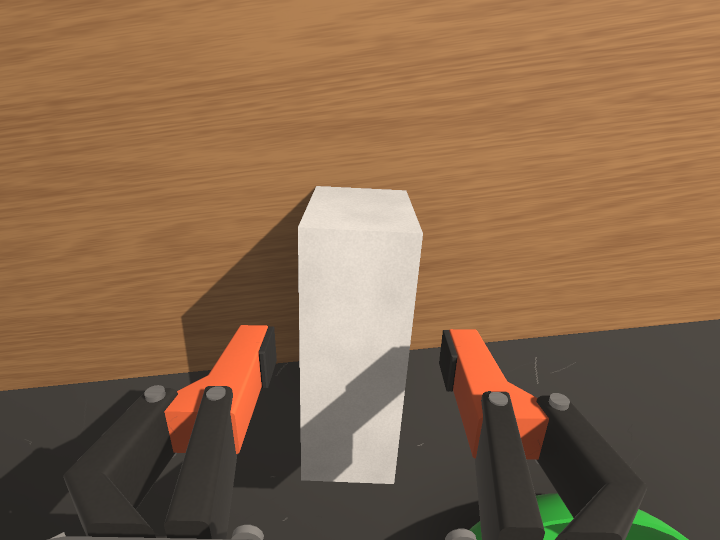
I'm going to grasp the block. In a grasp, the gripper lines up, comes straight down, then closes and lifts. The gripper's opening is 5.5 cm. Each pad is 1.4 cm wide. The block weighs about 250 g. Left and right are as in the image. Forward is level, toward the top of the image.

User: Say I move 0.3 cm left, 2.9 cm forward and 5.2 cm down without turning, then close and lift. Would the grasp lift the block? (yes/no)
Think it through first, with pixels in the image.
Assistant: Open fingertips: (286, 214) and (417, 217)
Their height above the table: 1.9 cm
Way in: clear.
The fingers overlap it by 4.0 cm from their tips.
Width at the pads: 4.0 cm
Once gripped, the pads press on it head-on.
Weight: about 250 g
Center of mass: (354, 332), 5.1 cm horizontally from the middle of where it's gripped
The pads can hold that.
Answer: yes

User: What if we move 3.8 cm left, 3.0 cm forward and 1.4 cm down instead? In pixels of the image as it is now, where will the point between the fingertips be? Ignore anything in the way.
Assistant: (246, 243)

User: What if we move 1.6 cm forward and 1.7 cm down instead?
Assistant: (358, 280)

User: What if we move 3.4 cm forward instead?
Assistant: (358, 249)

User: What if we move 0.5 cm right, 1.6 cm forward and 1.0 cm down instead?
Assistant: (373, 288)

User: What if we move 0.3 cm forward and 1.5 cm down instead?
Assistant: (358, 314)

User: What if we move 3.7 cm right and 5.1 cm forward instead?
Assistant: (488, 195)

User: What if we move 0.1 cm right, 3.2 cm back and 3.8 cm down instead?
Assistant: (362, 355)

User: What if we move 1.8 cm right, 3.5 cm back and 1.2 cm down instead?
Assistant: (405, 401)
